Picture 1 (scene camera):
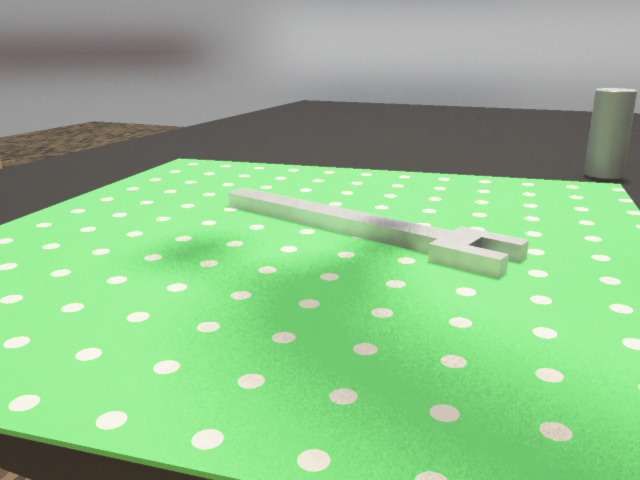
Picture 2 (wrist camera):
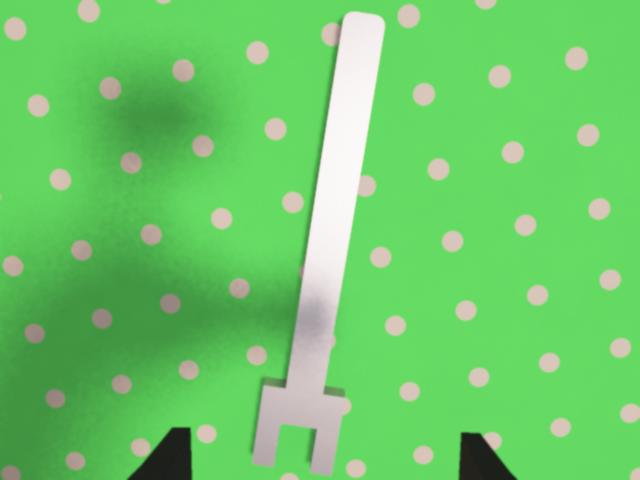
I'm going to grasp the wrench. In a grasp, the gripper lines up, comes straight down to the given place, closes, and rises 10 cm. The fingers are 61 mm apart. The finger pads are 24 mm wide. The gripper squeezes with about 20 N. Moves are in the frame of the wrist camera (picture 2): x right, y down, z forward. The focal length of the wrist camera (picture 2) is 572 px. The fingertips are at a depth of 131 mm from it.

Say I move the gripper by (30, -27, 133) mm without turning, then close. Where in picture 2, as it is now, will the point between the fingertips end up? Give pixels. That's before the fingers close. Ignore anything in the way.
(387, 300)

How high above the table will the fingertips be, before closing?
6 mm

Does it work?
No
